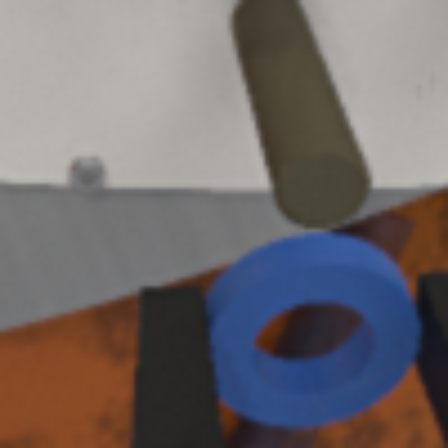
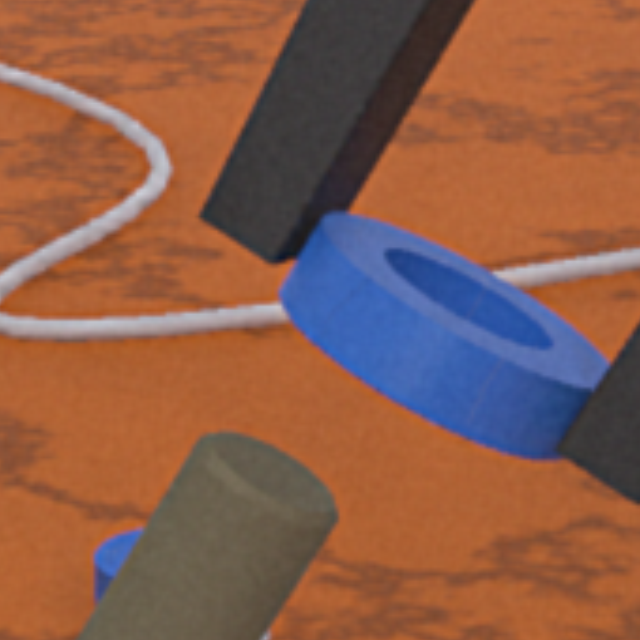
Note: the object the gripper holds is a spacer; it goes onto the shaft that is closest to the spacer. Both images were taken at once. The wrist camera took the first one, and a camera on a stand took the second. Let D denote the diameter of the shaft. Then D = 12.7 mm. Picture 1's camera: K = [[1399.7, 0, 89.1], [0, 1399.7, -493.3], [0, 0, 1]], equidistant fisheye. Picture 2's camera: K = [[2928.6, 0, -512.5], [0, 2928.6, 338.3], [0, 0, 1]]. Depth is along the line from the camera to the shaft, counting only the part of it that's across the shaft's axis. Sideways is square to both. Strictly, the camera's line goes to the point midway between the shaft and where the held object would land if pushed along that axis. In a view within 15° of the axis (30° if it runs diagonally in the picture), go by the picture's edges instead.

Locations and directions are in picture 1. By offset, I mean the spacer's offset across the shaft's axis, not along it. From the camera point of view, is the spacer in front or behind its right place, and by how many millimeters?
Behind, 11.9 mm
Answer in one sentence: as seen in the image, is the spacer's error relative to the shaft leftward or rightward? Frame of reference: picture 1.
Its error is leftward.
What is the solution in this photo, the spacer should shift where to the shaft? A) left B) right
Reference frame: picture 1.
B
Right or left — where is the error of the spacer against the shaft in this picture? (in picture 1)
Left
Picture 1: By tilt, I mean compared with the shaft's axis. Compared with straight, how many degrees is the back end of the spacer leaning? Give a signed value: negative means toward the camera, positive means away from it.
+3°
